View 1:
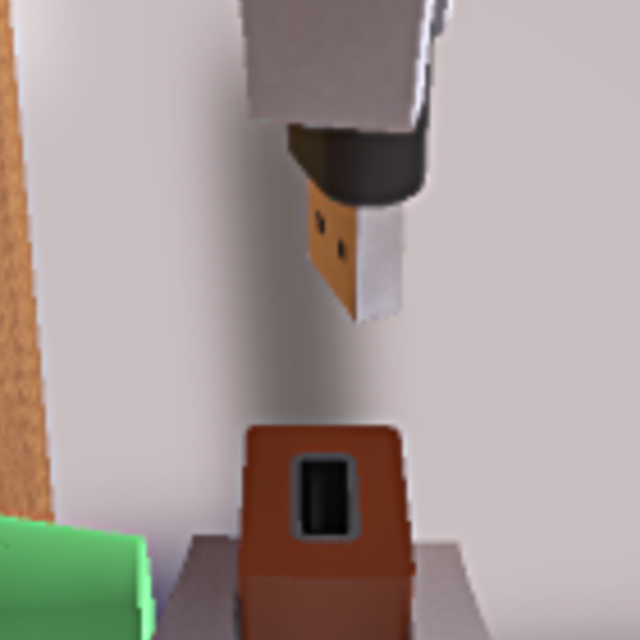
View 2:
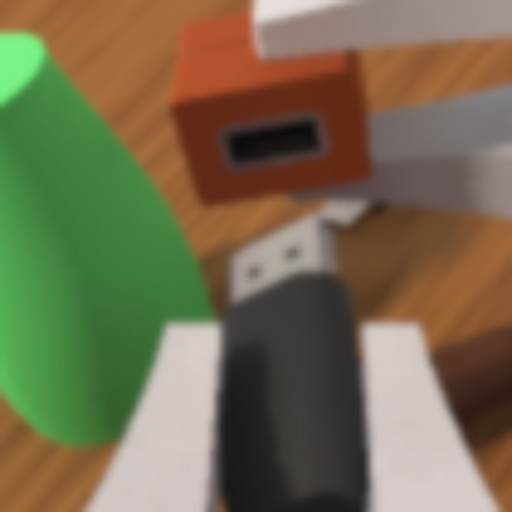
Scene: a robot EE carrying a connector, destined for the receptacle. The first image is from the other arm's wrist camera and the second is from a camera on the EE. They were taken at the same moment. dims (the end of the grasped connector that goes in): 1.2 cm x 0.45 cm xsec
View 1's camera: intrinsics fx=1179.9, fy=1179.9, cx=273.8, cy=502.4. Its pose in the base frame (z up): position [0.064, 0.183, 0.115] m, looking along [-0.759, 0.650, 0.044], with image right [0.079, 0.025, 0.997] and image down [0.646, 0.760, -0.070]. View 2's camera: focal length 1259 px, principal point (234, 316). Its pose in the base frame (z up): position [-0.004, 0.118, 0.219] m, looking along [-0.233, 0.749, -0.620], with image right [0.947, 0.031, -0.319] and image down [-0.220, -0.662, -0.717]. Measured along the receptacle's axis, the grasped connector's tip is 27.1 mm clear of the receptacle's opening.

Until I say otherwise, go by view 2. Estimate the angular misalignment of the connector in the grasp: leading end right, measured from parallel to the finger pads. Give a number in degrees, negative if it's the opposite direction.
-3
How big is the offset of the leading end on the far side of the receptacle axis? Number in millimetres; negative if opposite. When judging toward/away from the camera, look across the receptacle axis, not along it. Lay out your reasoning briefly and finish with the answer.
View 2: leading end at (282, 245), receptacle at (273, 141)
View 1: leading end at (353, 286), receptacle at (324, 495)
Let g be the gap along the axis, d the offset away from view 2's camera, and s the offset to the right in view 2
s ≈ 1.4 mm
In view 2 it looks 12.5 mm out along the axis: 0.54 g + 0.84 d - 0.01 s = 12.5
In view 1 it looks 19.6 mm out along the axis: 0.77 g + 0.12 d - 0.63 s = 19.6
Solving: g = 27.0 mm, d = -2.4 mm
Answer: -2.4
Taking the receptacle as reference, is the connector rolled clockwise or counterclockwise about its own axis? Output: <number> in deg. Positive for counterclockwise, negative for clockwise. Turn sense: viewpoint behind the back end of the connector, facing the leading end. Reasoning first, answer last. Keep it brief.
Across its leading end, its midline runs from (240, 266) to (324, 223)
Matched to the receptacle, that would run from (234, 254) to (330, 236)
So it's rolled about 20° counterclockwise
Answer: 20
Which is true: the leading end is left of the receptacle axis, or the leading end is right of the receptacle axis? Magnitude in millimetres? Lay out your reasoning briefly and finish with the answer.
Leading end at (282, 245), receptacle at (273, 141)
Gap along the axis ≈ 27.1 mm
Pushed straight in, it lands at (283, 126)
Its miss has a component of 10.0 px right
Scale that way ≈ 7.2 px/mm
Offset = 10.0 / 7.2 = 1.4 mm
Answer: Right, 1.4 mm
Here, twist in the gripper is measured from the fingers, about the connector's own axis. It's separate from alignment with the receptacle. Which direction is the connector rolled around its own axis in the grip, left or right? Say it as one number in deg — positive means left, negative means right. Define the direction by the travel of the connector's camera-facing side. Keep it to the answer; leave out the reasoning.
32
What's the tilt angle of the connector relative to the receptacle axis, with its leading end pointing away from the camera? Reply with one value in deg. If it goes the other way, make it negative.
-1
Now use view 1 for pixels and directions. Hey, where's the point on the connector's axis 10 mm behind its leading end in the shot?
(354, 188)
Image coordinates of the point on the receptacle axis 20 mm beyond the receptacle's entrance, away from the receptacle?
(329, 340)
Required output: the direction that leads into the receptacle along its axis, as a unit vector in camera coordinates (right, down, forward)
[0.01, 0.76, 0.65]
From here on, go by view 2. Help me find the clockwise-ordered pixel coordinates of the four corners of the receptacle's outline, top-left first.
(224, 134), (314, 117), (321, 149), (233, 165)
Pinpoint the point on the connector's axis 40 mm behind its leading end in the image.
(296, 499)
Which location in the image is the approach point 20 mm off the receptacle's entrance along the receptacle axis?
(271, 226)
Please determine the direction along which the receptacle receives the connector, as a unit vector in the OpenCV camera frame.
[0.04, -0.65, 0.76]
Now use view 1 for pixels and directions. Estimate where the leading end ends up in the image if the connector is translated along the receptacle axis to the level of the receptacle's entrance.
(344, 507)
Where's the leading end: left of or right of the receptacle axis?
Right
